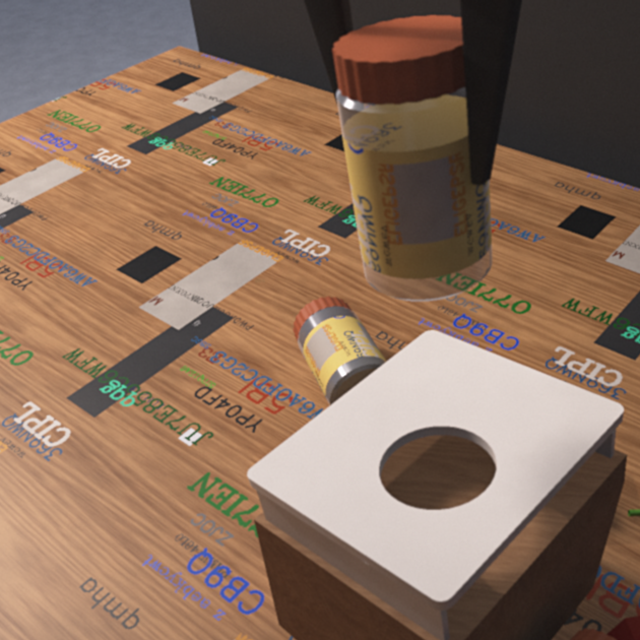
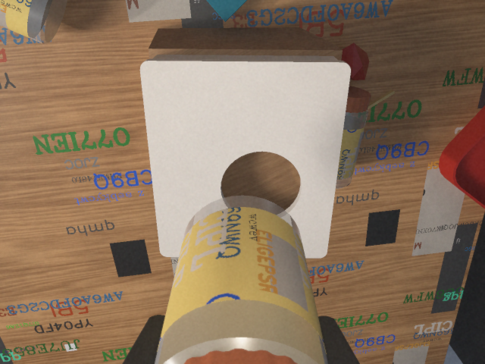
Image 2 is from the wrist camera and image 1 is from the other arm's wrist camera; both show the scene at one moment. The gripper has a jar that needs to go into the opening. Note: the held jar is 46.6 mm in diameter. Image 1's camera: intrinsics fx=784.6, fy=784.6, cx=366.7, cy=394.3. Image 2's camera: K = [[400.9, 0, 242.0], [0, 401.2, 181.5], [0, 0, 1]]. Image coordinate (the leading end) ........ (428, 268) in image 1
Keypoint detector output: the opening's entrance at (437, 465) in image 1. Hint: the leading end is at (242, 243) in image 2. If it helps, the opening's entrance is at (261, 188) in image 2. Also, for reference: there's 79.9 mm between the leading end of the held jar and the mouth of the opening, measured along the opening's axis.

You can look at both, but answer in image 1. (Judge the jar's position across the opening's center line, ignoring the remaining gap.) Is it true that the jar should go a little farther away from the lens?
No
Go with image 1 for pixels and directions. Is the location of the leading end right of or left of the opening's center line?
Right
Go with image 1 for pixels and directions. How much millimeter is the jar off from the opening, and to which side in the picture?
4.6 mm to the right
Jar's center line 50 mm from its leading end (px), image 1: (414, 135)
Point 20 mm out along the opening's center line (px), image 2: (262, 206)
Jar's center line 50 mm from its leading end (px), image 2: (241, 348)
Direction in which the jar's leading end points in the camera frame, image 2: [0.00, -0.46, 0.89]
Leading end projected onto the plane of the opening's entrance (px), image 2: (242, 160)
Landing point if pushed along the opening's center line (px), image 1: (444, 429)
